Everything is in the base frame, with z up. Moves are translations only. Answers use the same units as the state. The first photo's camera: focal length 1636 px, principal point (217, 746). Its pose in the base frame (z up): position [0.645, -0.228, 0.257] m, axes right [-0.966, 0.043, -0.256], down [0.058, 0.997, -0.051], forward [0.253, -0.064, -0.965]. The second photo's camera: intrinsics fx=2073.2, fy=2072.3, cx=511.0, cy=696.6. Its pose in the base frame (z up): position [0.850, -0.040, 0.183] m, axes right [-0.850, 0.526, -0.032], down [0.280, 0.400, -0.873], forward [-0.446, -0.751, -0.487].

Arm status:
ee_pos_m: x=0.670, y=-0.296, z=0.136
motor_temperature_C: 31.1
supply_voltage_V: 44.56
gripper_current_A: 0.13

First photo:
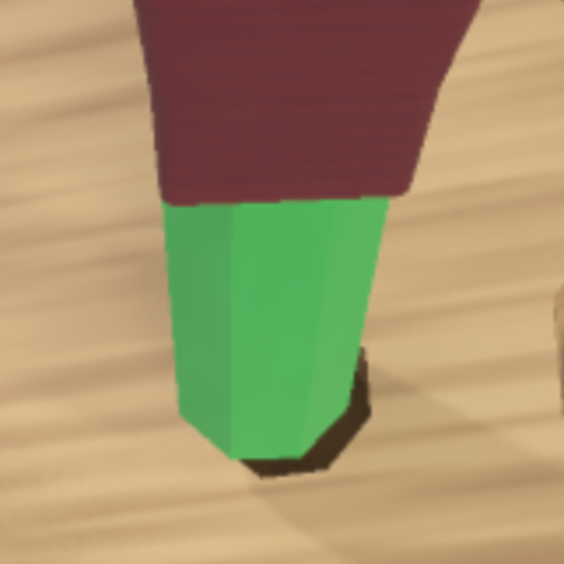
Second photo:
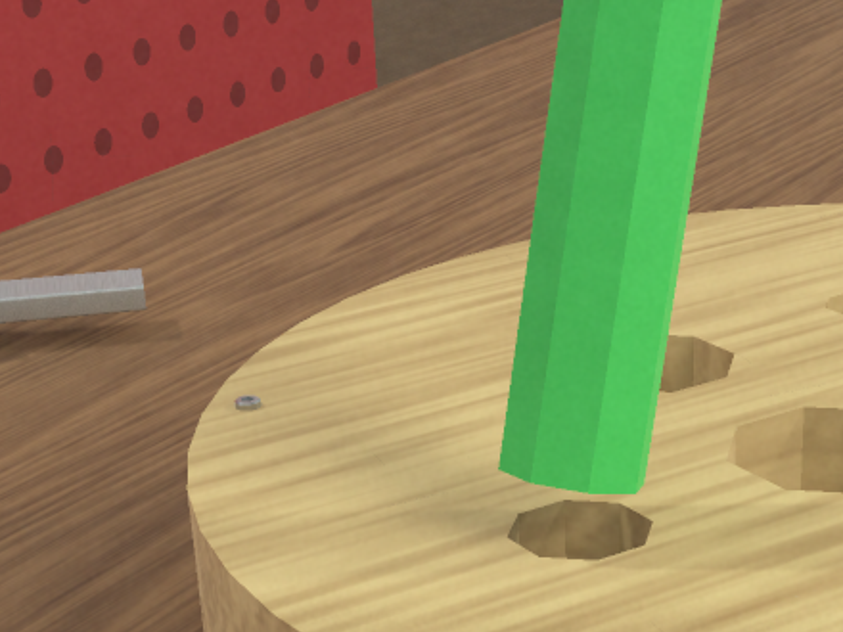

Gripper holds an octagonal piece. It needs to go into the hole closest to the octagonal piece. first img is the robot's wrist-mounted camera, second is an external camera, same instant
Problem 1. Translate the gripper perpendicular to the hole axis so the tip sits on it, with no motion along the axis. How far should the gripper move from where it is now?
x=-0.001, y=0.000, z=0.000
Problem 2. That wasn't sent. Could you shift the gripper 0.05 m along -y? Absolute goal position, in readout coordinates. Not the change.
x=0.670, y=-0.346, z=0.136
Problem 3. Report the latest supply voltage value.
44.56 V
